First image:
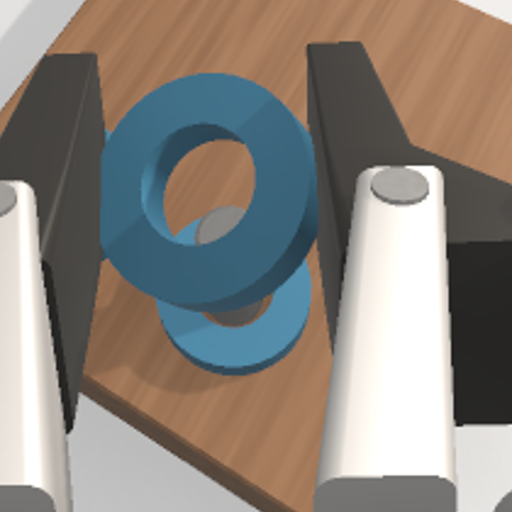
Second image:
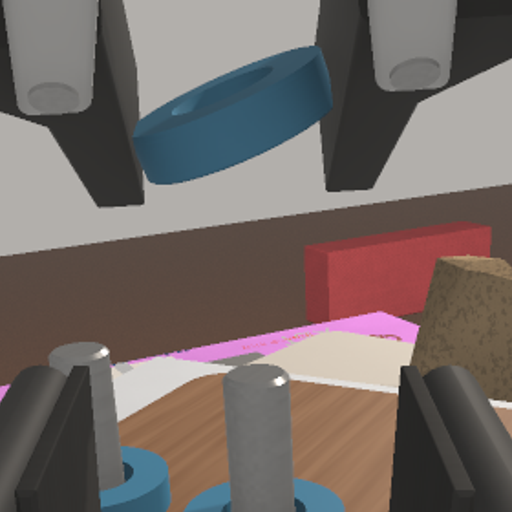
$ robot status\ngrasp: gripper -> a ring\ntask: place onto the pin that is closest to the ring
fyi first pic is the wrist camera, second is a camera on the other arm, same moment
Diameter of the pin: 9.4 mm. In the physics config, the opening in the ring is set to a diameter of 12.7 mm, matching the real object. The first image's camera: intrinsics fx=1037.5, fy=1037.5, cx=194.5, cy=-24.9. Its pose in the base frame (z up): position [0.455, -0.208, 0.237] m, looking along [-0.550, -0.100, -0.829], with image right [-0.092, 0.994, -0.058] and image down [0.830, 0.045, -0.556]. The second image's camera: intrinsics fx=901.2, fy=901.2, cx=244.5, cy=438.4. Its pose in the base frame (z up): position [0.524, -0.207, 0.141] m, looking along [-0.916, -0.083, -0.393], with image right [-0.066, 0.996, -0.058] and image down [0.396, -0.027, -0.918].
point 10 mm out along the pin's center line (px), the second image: (251, 302)
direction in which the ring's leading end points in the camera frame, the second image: [0.38, 0.80, 0.47]
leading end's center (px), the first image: (217, 197)
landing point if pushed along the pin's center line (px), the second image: (255, 390)
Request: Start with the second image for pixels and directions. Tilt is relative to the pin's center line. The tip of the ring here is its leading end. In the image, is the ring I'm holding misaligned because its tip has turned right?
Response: Yes
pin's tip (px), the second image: (255, 373)
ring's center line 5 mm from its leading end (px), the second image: (224, 98)
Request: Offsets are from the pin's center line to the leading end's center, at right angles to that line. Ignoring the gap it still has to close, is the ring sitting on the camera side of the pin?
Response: Yes
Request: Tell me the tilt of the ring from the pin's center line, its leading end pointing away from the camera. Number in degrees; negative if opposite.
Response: 7
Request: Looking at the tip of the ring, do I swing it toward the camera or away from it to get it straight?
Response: Toward
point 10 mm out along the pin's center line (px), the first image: (225, 209)
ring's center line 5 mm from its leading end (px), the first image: (200, 185)
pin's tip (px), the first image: (228, 236)
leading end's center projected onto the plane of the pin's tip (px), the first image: (227, 287)
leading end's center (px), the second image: (241, 139)
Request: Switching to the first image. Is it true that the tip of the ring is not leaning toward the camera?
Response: Yes
